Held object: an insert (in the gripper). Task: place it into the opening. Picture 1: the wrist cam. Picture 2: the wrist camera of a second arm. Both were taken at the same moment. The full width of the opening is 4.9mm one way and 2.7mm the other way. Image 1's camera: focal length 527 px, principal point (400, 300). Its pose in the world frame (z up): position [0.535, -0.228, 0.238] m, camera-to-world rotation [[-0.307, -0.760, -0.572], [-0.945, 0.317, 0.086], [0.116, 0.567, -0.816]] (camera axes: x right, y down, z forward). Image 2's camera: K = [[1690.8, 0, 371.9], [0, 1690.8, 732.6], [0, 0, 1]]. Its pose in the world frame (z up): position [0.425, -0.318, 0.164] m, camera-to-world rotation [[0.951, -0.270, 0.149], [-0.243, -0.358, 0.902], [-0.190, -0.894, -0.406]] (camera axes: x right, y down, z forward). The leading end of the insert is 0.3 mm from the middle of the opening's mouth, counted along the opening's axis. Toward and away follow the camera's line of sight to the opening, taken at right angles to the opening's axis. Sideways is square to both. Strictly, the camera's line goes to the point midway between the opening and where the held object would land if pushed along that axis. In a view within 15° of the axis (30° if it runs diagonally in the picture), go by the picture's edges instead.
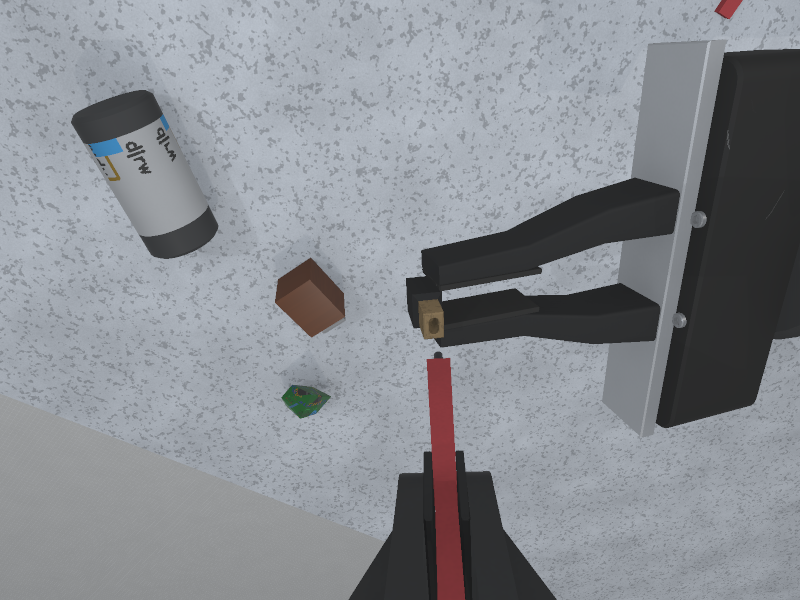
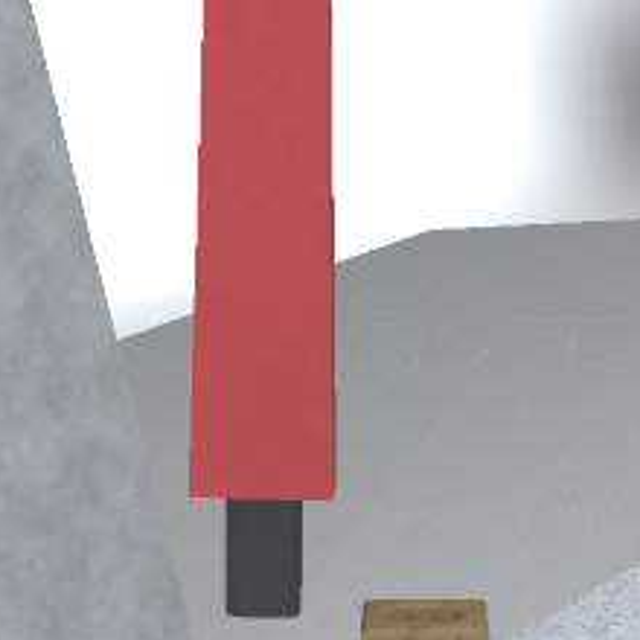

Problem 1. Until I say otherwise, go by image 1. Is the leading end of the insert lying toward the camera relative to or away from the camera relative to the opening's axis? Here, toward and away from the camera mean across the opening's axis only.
away

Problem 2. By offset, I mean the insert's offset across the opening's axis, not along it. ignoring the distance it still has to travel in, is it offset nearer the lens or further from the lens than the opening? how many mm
further from the lens, 9.8 mm

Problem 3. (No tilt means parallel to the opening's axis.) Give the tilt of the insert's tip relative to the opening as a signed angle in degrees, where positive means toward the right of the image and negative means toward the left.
+8°

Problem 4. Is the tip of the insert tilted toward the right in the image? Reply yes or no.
yes

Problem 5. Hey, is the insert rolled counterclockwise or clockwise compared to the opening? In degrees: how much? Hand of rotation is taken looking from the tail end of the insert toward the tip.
counterclockwise, 1°

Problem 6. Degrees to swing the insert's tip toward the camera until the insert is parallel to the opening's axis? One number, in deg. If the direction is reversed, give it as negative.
5

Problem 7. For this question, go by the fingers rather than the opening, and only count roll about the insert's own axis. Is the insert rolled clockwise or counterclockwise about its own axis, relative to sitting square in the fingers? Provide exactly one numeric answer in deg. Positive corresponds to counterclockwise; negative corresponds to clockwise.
0

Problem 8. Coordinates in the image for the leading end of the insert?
(438, 358)

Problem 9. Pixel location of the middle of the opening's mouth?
(434, 326)

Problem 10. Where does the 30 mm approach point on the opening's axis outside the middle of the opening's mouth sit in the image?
(459, 389)

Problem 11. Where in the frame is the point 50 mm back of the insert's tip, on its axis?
(445, 488)

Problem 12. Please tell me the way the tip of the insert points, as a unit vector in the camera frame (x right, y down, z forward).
[0.04, -0.39, 0.92]

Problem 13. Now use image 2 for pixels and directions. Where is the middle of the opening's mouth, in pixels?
(424, 613)

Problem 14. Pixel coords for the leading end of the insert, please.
(263, 614)

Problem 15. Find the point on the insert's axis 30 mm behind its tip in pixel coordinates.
(268, 94)

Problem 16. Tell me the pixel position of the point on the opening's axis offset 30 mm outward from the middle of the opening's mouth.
(422, 97)

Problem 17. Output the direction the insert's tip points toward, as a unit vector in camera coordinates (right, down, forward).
[-0.03, 0.96, 0.28]

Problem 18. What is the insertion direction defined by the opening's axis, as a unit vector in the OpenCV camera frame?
[0.02, 0.90, 0.44]

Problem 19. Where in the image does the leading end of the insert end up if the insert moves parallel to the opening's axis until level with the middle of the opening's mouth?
(263, 619)

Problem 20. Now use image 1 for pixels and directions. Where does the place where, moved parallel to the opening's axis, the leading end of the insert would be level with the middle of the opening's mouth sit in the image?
(438, 357)

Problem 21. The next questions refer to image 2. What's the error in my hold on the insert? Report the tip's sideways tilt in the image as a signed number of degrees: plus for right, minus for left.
-3°

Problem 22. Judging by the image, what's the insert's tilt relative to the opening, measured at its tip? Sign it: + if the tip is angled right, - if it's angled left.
-3°

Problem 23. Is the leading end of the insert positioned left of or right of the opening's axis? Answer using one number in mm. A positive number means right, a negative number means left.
-10.0

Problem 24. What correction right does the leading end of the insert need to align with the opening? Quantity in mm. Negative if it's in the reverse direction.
10.0

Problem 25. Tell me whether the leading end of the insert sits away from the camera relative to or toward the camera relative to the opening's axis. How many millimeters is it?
toward, 0.3 mm
